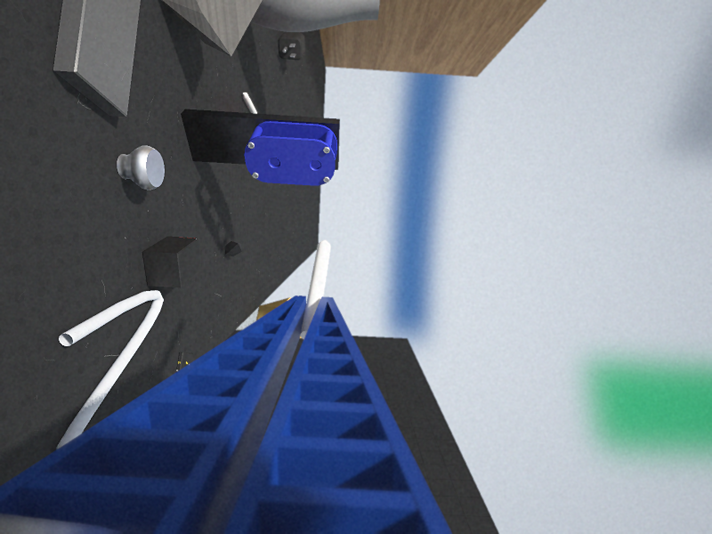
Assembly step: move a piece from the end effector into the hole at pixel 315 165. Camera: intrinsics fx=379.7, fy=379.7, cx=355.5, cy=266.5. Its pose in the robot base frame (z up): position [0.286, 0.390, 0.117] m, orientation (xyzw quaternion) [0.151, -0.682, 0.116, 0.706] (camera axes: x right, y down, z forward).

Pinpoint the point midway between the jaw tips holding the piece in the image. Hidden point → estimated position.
(313, 308)
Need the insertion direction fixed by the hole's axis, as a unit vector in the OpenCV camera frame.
[0.02, -0.68, 0.73]
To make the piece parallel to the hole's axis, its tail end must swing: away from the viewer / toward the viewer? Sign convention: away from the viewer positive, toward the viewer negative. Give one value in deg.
0.4
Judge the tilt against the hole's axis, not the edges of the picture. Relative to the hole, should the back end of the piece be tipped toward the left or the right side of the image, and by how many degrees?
Toward the right side, 1.5 degrees
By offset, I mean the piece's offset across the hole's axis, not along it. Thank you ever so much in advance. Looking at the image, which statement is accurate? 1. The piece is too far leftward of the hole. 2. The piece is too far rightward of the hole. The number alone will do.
2
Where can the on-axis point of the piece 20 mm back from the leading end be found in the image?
(319, 269)
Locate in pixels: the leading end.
(324, 241)
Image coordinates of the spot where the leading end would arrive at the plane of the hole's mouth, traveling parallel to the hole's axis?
(335, 158)
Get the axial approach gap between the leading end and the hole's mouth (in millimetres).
84.7 mm
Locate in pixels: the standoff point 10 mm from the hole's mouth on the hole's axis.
(314, 173)
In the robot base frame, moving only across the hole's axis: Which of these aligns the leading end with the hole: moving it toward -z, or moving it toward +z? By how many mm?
-z, 12.8 mm
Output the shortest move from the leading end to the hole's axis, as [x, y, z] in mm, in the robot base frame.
[-5.0, 2.3, -12.8]
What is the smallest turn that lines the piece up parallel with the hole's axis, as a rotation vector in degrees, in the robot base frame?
[1, -1, 1]
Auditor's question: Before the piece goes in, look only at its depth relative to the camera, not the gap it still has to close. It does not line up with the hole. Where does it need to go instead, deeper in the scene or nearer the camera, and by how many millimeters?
Deeper in the scene, 7.3 mm
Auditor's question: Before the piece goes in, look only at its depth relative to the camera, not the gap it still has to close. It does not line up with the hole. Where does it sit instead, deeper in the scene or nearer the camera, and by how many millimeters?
Nearer the camera, 7.3 mm
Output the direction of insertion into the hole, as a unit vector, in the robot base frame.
[-0.42, -0.91, 0.00]
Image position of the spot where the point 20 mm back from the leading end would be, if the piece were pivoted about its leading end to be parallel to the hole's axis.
(321, 269)
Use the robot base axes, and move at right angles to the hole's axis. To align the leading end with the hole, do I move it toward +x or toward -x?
-x
